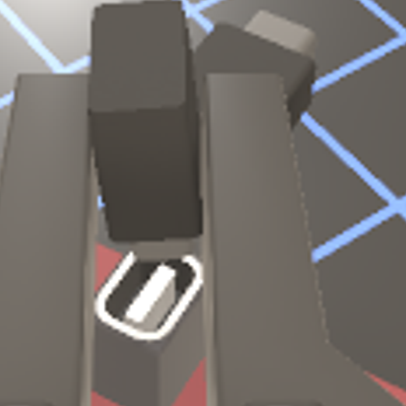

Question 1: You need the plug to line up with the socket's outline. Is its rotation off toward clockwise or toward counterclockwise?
It's off toward counterclockwise.

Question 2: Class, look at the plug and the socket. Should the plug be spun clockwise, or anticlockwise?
clockwise

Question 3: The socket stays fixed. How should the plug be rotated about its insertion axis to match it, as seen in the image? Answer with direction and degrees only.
clockwise 31 degrees

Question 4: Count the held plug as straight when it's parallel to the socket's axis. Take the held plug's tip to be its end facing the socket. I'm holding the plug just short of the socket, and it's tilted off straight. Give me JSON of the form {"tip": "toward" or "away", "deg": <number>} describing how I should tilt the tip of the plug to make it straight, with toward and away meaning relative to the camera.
{"tip": "away", "deg": 3}

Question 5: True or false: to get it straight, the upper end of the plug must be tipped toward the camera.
True

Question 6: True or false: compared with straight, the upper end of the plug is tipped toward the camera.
False

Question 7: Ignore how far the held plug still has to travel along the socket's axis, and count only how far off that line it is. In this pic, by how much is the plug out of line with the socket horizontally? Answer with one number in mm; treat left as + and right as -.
-1.4 mm

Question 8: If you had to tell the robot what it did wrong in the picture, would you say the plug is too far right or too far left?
I'd say it's too far right.

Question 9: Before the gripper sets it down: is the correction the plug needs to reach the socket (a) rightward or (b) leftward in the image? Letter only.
b

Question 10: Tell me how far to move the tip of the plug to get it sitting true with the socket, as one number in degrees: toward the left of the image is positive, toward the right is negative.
6°
